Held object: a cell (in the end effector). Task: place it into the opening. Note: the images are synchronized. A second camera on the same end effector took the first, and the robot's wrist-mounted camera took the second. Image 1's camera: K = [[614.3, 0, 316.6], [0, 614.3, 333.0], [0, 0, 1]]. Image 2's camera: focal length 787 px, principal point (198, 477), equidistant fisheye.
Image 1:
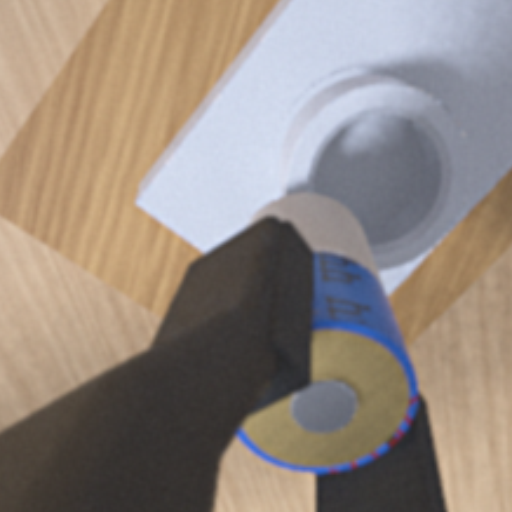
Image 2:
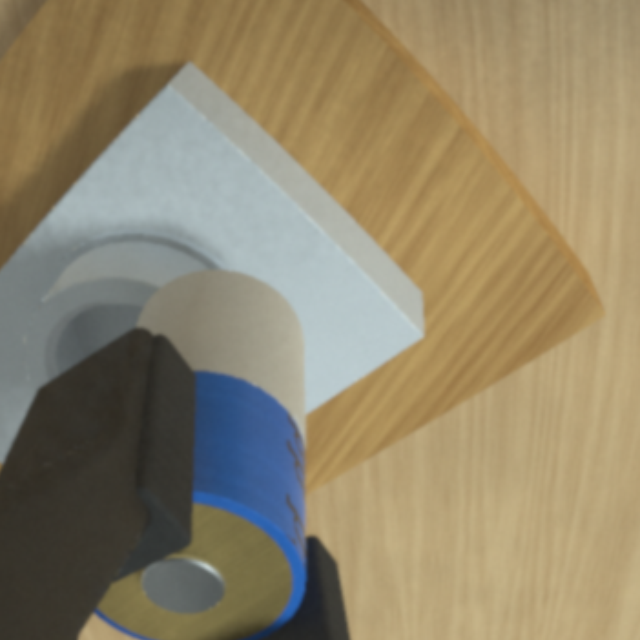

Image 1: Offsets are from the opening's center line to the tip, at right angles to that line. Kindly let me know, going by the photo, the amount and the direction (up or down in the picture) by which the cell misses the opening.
Down, 15.3 mm

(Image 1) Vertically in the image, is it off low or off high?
Low

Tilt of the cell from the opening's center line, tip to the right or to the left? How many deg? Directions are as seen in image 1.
right, 6 degrees

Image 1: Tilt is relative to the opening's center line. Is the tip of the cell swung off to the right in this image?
Yes.

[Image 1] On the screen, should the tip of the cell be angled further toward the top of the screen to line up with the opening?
No

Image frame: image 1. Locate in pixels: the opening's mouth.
(380, 184)

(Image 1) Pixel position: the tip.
(302, 255)

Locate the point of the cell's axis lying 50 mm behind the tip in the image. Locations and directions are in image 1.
(318, 367)

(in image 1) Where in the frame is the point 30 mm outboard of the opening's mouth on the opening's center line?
(418, 223)

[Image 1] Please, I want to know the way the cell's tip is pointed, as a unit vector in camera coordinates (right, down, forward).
[-0.08, -0.52, 0.85]

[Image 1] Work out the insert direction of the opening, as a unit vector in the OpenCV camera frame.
[-0.18, -0.48, 0.86]

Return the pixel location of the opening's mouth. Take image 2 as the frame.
(126, 375)

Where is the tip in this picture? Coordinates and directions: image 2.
(219, 344)

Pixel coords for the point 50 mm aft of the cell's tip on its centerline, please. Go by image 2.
(192, 524)

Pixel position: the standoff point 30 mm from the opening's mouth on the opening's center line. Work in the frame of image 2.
(84, 467)

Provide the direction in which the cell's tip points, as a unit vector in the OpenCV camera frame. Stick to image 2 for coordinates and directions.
[0.10, -0.66, 0.75]

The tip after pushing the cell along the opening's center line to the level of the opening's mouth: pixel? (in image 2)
(225, 327)

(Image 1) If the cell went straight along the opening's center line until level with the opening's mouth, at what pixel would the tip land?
(298, 246)

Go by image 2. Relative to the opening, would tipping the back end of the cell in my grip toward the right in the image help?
No

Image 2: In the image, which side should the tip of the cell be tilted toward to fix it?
Right
